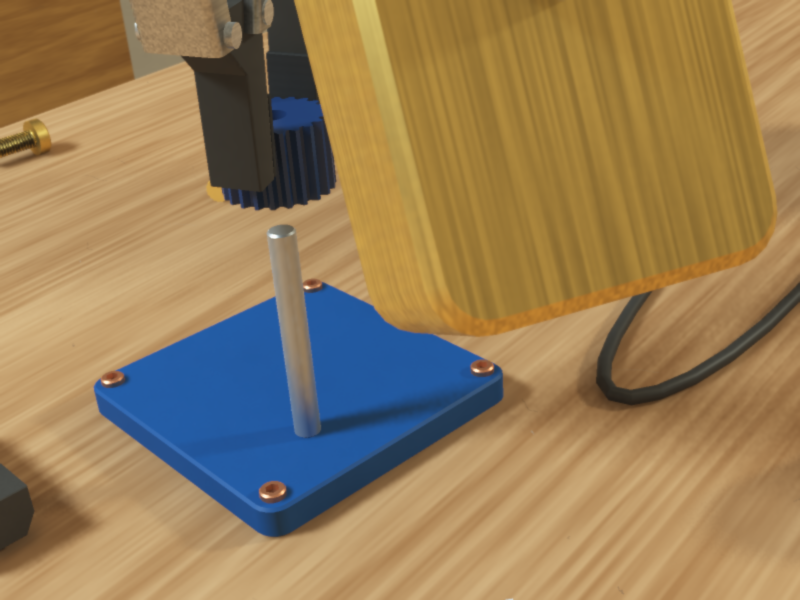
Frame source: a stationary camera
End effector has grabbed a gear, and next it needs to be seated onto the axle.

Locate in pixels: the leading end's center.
(279, 187)

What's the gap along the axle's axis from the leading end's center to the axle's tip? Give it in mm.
10 mm

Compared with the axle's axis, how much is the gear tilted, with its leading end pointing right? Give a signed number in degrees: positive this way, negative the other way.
0

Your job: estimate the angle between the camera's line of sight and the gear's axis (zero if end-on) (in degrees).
68 deg

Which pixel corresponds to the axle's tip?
(281, 229)

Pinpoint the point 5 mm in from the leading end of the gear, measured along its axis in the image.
(276, 166)

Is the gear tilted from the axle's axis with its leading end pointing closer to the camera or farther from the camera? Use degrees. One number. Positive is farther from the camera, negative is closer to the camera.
-1

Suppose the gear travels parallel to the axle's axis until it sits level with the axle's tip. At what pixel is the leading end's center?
(285, 229)

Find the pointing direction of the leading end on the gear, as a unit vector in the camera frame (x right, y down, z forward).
[0.06, 0.88, 0.48]
